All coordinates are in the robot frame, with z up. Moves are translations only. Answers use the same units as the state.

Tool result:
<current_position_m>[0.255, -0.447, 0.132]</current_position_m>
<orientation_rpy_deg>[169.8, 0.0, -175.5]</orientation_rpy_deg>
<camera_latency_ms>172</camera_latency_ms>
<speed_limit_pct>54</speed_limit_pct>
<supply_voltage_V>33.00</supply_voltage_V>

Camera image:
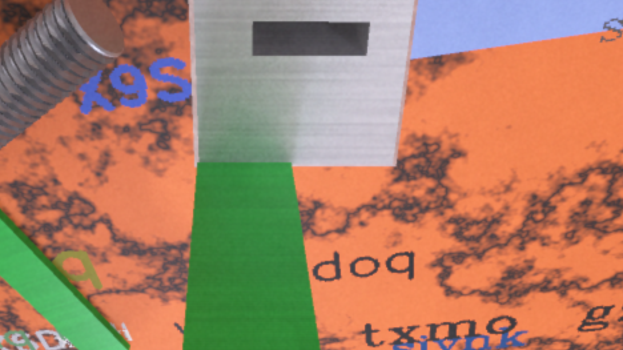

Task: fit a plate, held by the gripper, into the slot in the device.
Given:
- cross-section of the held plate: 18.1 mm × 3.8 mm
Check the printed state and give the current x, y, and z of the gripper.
[0.255, -0.447, 0.132]
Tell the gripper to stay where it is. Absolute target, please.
[0.255, -0.447, 0.132]
